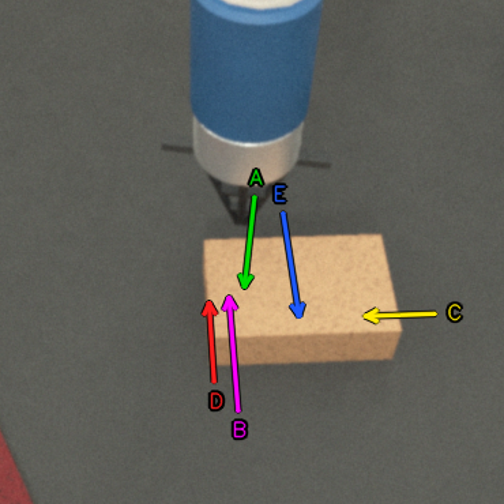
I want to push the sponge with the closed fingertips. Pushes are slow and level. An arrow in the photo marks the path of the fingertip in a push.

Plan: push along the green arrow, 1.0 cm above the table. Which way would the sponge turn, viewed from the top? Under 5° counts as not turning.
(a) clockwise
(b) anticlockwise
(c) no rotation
b
